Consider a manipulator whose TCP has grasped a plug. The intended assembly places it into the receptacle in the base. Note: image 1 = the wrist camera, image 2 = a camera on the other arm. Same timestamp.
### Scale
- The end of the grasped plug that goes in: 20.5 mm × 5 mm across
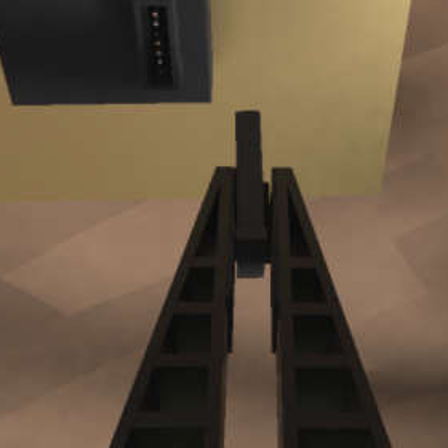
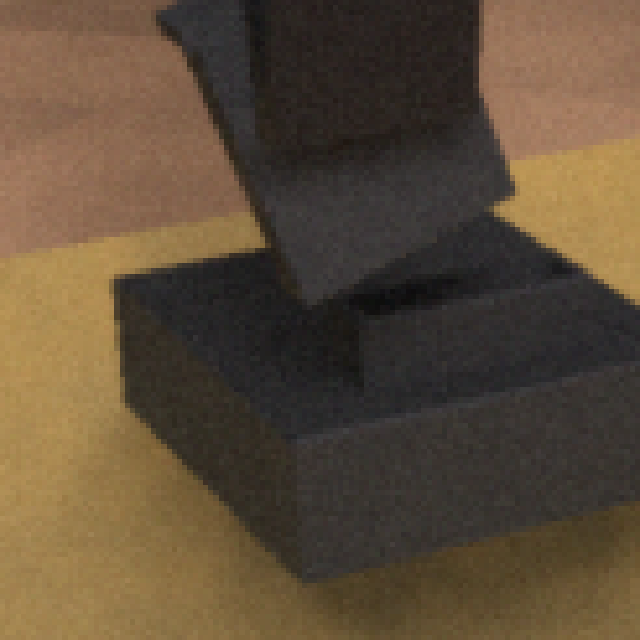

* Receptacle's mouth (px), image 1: [157, 47]
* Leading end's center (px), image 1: [247, 134]
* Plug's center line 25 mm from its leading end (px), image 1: [250, 250]
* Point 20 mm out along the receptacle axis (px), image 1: [147, 108]
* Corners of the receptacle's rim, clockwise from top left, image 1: [139, 6], [166, 5], [173, 85], [148, 86]
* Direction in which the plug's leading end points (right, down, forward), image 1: [-0.04, -0.82, 0.58]
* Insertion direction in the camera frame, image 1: [-0.04, -0.59, 0.81]
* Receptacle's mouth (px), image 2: [460, 284]
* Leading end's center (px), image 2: [403, 242]
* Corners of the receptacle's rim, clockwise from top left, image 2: [344, 297], [547, 254], [574, 272], [368, 315]
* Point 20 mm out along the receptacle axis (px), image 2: [451, 78]
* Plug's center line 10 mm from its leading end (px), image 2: [362, 141]
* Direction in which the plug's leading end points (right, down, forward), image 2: [0.30, 0.81, 0.50]
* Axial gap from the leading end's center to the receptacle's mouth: 12.8 mm
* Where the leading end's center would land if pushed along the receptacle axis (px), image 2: [410, 384]
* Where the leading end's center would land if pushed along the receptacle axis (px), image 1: [246, 96]

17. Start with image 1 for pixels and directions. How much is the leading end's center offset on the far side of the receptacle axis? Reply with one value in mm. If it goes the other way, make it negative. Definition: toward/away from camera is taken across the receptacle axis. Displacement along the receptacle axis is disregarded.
12.1

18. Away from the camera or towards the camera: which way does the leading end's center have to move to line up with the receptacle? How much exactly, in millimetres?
Towards, 12.1 mm

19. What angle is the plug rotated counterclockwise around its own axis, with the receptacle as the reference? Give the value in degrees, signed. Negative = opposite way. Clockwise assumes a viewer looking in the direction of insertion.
0

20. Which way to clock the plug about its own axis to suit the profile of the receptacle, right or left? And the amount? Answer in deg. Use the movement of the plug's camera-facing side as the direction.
0°

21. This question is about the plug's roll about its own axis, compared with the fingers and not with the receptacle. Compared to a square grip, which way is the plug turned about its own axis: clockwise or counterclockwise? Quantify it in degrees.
Clockwise, 1°

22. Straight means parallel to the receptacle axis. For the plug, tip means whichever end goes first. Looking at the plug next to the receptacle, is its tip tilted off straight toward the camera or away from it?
Its tip is tilted off toward the camera.

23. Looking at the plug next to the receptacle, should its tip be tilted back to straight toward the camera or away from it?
Its tip should be tilted back away from the camera.

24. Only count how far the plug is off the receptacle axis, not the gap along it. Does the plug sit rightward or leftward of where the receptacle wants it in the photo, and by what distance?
Rightward, 20.2 mm

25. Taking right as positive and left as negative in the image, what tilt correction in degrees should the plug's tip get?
2°
